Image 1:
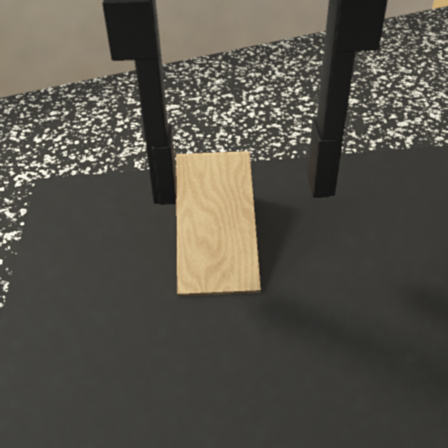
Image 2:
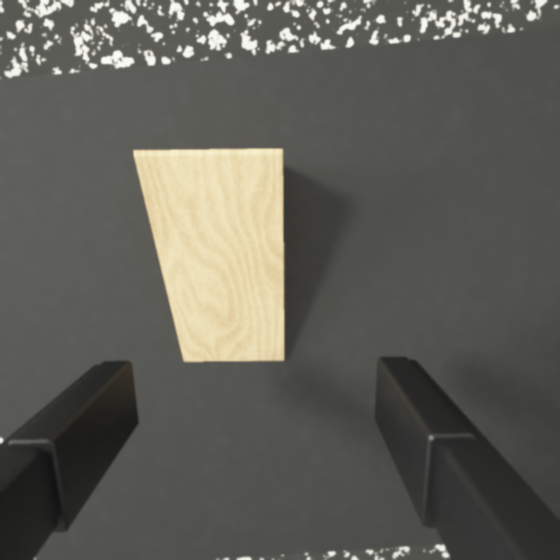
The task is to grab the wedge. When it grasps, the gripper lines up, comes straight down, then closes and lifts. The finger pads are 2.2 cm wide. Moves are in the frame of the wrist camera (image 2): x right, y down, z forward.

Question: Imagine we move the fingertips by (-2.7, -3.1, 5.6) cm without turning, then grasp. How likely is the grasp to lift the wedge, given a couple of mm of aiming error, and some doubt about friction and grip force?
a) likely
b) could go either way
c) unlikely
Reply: a

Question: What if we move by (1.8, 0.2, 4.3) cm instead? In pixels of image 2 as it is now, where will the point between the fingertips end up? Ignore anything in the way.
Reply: (300, 365)

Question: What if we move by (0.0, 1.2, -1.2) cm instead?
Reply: (252, 441)

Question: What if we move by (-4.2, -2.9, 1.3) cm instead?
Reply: (151, 306)

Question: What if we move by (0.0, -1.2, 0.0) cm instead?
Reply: (255, 356)
